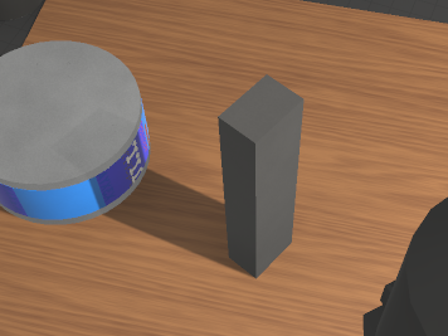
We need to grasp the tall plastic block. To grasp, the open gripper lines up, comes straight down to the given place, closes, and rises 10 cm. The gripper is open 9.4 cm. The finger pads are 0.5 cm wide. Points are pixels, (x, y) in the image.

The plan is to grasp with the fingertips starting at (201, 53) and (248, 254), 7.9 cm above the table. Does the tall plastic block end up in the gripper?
No.
